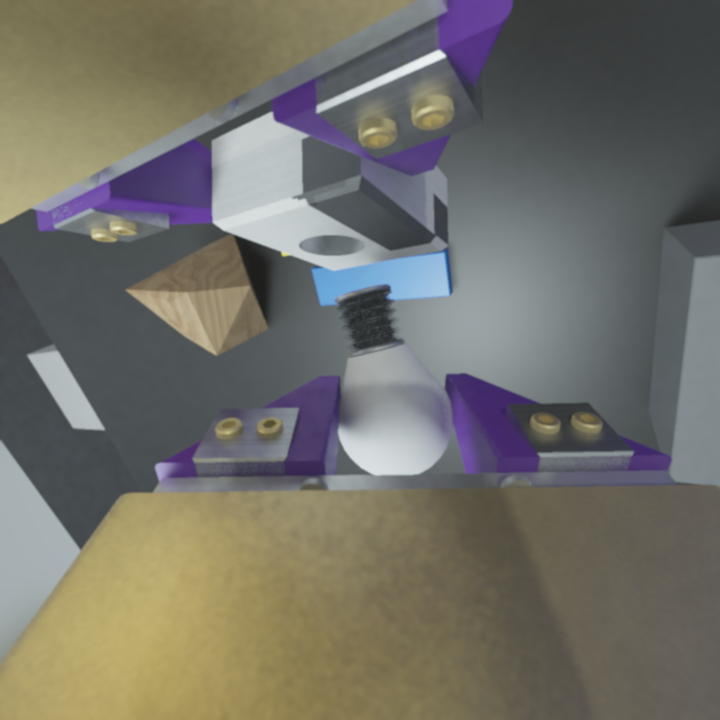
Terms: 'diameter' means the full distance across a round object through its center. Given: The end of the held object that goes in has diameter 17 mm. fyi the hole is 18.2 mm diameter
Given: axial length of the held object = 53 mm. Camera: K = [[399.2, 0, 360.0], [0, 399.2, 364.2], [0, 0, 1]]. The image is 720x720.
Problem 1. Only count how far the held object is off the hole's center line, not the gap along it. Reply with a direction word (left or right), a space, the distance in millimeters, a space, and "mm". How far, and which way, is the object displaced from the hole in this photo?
right 8.1 mm
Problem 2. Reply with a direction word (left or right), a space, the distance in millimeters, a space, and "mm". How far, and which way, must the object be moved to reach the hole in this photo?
left 8.1 mm
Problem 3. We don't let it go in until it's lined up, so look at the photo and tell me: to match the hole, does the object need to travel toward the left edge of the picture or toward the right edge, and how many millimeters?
Toward the left edge, 8.1 mm
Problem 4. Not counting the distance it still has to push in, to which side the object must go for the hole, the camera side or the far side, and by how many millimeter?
To the camera side, 2.7 mm.
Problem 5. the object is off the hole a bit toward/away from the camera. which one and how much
away, 2.7 mm
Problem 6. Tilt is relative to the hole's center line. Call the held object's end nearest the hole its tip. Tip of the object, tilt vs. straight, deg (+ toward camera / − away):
4.3°
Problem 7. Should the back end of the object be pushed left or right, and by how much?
Left, 13.4°
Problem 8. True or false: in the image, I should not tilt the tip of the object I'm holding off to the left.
True
